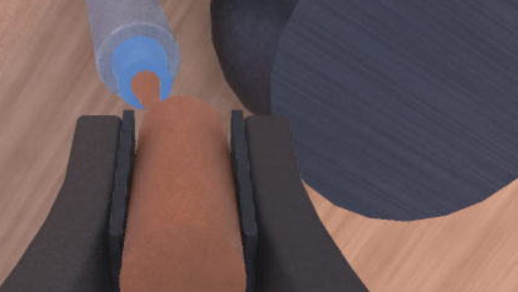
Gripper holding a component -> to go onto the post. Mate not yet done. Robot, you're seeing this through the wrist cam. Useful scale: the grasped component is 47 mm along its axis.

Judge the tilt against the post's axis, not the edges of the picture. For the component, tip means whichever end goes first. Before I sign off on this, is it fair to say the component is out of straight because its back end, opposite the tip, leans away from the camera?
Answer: No

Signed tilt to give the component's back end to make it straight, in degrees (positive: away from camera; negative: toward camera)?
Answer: +7°

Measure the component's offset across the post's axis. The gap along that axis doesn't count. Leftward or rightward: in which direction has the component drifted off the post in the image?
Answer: Rightward

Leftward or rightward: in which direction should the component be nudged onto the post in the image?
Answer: Leftward

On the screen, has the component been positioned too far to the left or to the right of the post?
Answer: It has been positioned too far to the right.

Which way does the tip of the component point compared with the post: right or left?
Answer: Right

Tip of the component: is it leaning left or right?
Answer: Right.
